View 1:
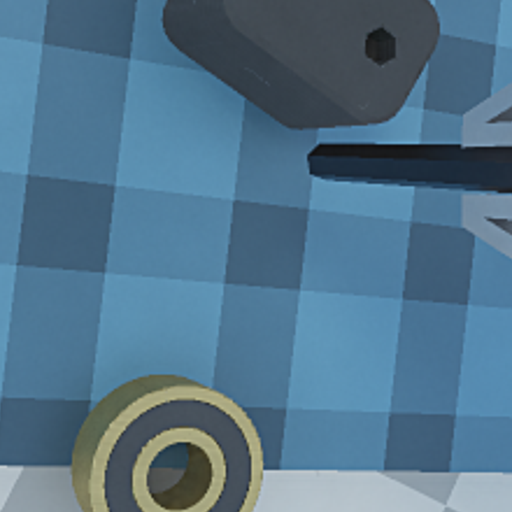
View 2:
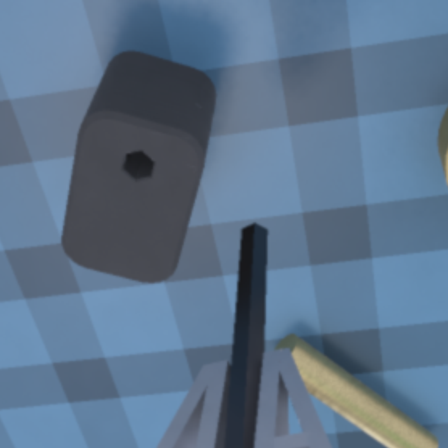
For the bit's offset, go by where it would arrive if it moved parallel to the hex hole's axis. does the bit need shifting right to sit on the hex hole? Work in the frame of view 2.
no

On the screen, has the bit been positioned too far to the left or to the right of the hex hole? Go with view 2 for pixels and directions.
It has been positioned too far to the right.

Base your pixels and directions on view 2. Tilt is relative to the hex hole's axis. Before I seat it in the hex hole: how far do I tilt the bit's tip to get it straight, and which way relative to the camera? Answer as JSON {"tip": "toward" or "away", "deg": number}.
{"tip": "toward", "deg": 2}

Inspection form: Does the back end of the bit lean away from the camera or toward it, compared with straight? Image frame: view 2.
The back end leans 2° toward the camera.

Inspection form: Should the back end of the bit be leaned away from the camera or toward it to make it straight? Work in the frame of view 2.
The back end should be leaned 2° away from the camera.

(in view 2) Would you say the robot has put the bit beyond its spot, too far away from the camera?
Yes

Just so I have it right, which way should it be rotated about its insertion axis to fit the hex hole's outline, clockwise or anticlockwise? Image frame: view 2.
Clockwise
